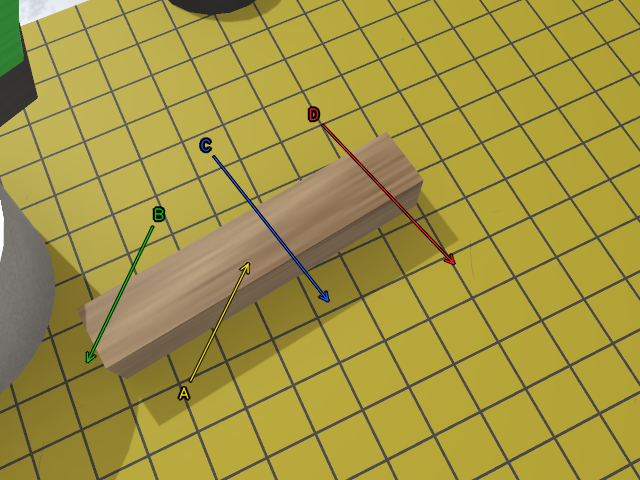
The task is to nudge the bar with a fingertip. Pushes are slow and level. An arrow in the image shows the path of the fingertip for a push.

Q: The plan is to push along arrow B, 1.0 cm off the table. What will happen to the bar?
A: It slides, and turns counterclockwise by about 15° (seen from above).
